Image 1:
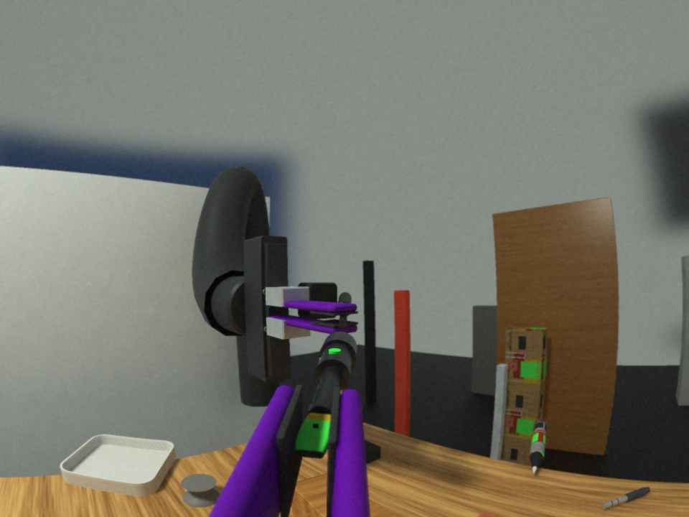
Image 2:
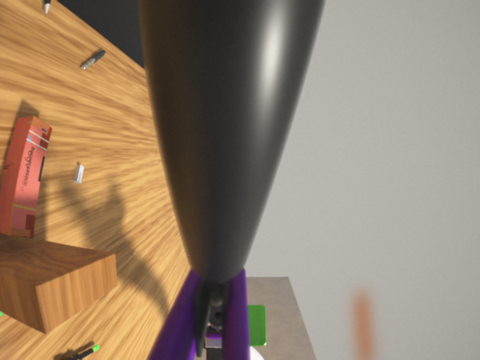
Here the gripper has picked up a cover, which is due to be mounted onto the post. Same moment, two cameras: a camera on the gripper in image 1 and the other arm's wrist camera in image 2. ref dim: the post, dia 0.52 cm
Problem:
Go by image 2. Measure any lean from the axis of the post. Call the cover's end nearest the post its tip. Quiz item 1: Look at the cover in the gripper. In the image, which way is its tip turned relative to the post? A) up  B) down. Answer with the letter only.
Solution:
A

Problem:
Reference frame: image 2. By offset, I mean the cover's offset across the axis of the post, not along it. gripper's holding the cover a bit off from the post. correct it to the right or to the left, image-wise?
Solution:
to the left
